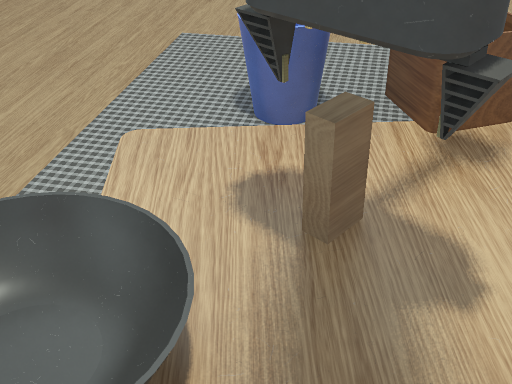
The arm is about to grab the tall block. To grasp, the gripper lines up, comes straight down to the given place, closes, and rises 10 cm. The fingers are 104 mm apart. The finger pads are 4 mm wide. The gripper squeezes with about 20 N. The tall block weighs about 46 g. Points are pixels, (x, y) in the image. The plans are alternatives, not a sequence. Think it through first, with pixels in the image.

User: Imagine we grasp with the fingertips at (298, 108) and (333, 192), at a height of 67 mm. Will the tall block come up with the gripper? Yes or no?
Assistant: Way in: clear.
The fingers overlap it by 22 mm from their tips.
They meet a corner or a slope.
That's too steep for friction to hold.
Answer: No

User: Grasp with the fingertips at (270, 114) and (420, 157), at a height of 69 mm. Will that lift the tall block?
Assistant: Way in: clear.
The fingers overlap it by 20 mm from their tips.
Width at the pads: 22 mm
Once gripped, the pads press on it about 10° from head-on.
Weight: about 46 g
Center of mass: (336, 169), 2 mm horizontally from the middle of where it's gripped
The pads can hold that.
Answer: Yes.

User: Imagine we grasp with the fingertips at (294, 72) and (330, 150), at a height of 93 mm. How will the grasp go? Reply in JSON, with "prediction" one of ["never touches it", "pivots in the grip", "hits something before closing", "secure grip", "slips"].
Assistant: Way in: clear.
Between the pads: nothing. They close 4 mm short of it.
Answer: {"prediction": "never touches it"}

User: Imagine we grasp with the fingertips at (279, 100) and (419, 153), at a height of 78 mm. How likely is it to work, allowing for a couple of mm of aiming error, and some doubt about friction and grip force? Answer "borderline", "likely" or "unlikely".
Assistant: Way in: clear.
The fingers overlap it by 11 mm from their tips.
Width at the pads: 22 mm
Once gripped, the pads press on it head-on.
Weight: about 46 g
Center of mass: (336, 169), 2 mm horizontally from the middle of where it's gripped
The pads can hold that.
Answer: likely

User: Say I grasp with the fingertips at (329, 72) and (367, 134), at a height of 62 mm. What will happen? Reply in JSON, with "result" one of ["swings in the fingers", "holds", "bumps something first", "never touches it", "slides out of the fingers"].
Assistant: Way in: a finger hits the tall block at (369, 100).
Answer: {"result": "bumps something first"}

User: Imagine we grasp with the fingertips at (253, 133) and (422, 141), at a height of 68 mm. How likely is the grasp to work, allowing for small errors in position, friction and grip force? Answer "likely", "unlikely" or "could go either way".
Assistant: Way in: clear.
The fingers overlap it by 21 mm from their tips.
Width at the pads: 33 mm
Once gripped, the pads press on it about 15° from head-on.
Weight: about 46 g
Center of mass: (336, 169), 1 mm horizontally from the middle of where it's gripped
The pads can hold that.
Answer: likely
